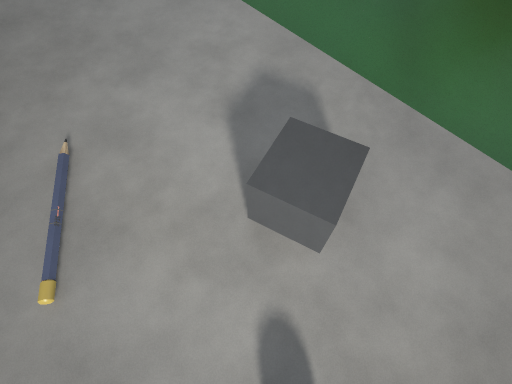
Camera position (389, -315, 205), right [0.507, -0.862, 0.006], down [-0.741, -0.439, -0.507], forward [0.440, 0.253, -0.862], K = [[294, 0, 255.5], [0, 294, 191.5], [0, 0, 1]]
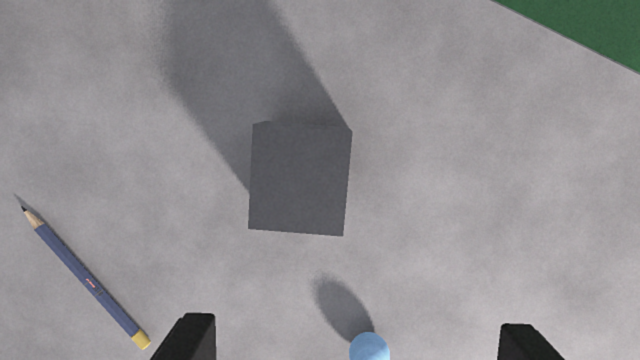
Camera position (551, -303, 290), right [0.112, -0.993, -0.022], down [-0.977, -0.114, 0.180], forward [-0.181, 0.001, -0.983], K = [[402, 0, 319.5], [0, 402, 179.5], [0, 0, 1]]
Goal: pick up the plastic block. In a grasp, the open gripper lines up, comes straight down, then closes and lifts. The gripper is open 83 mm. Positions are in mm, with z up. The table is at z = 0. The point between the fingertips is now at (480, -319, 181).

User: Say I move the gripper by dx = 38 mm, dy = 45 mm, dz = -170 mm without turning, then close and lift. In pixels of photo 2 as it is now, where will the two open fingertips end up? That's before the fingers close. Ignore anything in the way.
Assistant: (222, 148) and (341, 151)

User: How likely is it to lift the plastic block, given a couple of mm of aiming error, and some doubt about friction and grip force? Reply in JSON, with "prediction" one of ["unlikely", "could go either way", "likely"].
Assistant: {"prediction": "unlikely"}
